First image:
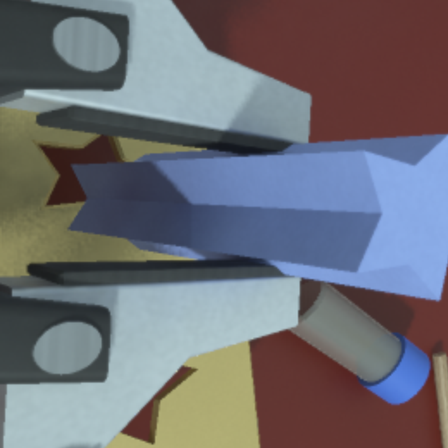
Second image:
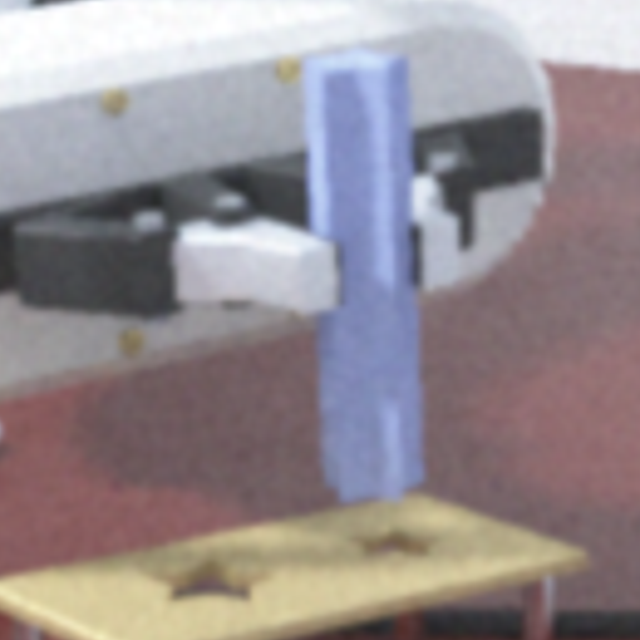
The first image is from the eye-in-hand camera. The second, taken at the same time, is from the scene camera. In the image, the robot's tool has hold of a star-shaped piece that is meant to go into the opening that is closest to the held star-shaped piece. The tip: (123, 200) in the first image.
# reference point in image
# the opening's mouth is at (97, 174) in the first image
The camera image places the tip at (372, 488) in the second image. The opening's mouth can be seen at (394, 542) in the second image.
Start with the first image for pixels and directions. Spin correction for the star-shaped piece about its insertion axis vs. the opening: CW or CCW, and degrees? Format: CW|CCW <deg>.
CCW 7
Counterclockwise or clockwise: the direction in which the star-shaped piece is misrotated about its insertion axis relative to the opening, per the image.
clockwise
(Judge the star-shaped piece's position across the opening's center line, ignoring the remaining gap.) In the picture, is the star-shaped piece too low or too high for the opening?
It's too low in the picture.
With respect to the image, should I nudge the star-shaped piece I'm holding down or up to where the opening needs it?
up
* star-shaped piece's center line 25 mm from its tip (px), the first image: (195, 204)
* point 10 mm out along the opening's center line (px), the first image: (118, 168)
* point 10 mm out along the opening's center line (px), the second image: (396, 483)
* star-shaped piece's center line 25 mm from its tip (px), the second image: (367, 340)
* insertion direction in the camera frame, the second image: [0.00, 0.95, 0.32]
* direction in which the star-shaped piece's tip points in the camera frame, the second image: [0.07, 0.93, 0.37]
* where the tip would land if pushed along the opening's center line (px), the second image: (371, 547)
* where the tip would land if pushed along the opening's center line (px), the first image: (101, 204)
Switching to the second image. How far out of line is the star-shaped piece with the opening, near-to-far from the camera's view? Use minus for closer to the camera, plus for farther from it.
-3.5 mm
